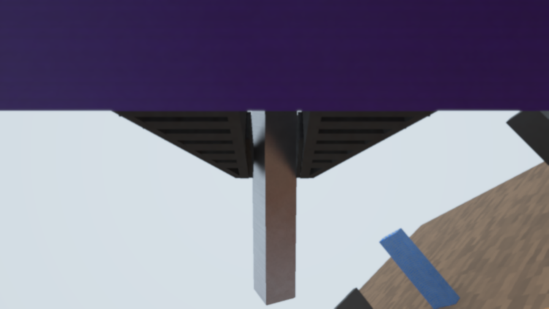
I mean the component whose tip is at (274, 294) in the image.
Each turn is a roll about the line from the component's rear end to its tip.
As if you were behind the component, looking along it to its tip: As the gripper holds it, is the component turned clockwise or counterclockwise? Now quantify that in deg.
counterclockwise, 25 degrees
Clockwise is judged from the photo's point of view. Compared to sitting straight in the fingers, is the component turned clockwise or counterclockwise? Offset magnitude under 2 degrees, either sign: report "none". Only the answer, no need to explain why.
counterclockwise
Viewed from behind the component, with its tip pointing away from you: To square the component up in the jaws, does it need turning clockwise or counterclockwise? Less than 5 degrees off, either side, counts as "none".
clockwise
